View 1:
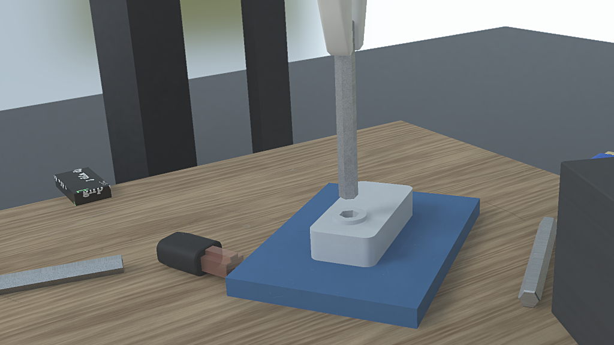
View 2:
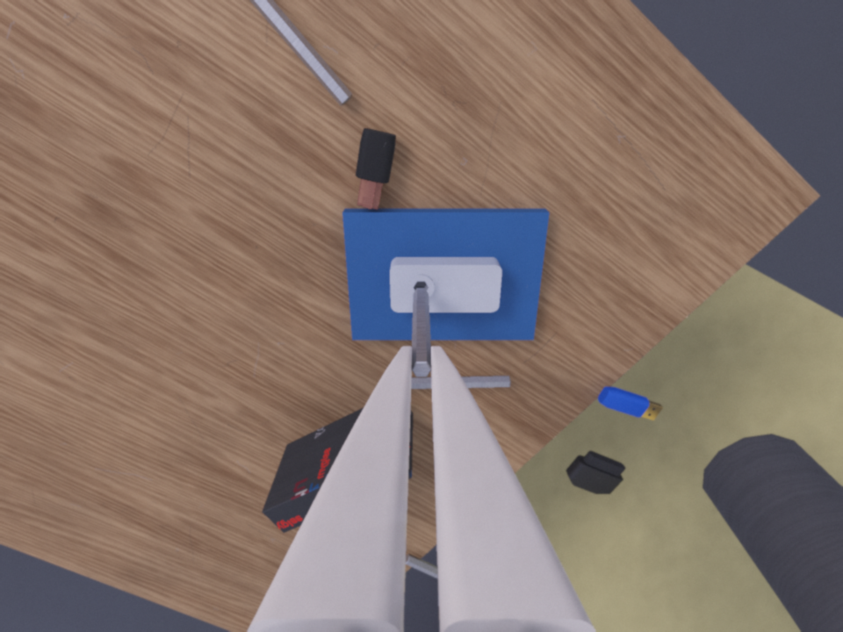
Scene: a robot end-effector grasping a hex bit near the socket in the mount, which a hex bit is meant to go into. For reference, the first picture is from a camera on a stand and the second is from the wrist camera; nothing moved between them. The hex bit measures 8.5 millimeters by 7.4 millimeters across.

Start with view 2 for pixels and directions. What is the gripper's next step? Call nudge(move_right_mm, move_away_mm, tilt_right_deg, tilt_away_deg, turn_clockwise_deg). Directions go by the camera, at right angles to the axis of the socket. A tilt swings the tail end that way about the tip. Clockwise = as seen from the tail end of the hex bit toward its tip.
nudge(0.1, 0.0, 0, 0, 0)
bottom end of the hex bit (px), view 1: (348, 196)
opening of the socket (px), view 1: (349, 214)
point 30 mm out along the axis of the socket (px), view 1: (346, 148)
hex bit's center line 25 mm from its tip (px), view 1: (347, 141)
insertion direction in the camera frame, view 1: [0.05, 0.94, 0.34]
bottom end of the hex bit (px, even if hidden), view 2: (420, 293)
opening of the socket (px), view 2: (421, 287)
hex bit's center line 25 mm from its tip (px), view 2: (421, 314)
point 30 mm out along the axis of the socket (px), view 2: (421, 310)
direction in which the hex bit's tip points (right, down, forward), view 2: [0.00, -0.45, 0.89]
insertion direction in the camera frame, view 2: [0.00, -0.45, 0.90]
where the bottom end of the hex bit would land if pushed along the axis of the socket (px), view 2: (420, 287)
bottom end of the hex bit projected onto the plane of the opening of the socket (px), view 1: (349, 214)
